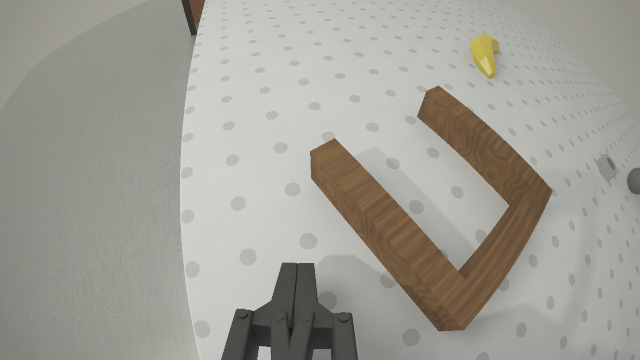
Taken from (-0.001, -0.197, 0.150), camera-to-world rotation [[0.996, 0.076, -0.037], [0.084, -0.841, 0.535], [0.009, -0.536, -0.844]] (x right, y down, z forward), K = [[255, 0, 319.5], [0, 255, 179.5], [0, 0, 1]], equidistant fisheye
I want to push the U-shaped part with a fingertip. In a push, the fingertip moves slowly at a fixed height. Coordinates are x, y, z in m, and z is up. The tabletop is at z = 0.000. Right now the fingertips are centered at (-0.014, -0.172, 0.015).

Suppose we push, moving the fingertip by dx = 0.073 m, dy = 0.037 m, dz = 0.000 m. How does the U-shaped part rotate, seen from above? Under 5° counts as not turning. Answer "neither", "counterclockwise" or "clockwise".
neither

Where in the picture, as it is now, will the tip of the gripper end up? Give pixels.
(425, 220)

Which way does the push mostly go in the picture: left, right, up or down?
right

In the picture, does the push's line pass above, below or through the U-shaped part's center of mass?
Through it

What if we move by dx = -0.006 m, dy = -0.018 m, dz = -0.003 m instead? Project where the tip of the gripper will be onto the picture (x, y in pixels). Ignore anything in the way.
(284, 307)
